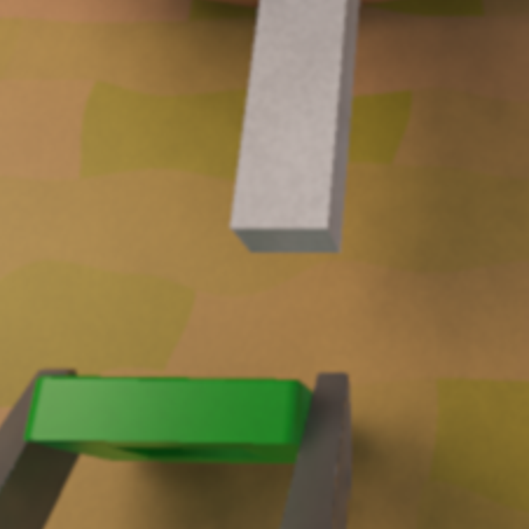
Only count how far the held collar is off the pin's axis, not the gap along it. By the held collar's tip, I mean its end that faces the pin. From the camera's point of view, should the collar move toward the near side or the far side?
Toward the near side.

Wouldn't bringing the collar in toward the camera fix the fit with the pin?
Yes

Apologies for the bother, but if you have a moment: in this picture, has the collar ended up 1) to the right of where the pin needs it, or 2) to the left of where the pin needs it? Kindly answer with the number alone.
2

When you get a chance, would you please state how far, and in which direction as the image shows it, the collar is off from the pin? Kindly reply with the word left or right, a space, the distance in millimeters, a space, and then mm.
left 6.9 mm
